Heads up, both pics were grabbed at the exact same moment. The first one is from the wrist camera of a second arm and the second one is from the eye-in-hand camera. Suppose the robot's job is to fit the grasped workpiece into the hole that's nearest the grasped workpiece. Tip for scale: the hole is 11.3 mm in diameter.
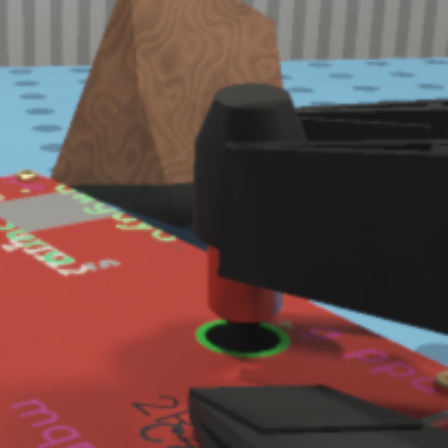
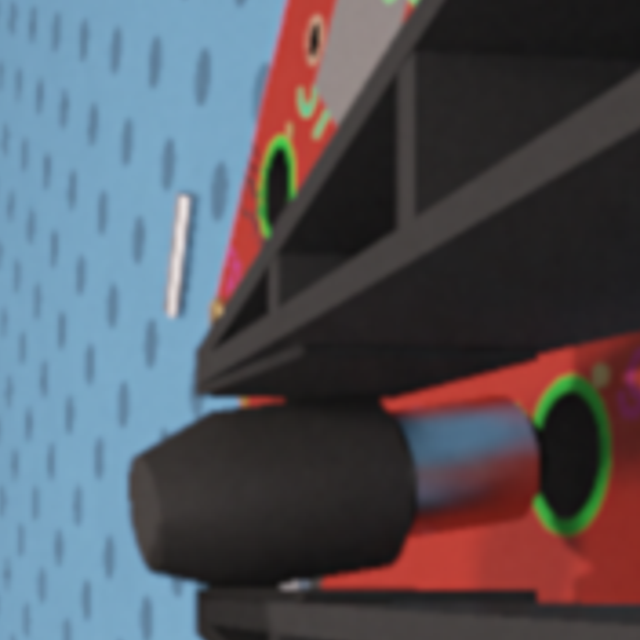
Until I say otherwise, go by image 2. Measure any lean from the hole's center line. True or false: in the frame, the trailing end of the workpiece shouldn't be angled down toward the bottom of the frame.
True

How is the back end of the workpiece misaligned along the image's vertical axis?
Tilted down
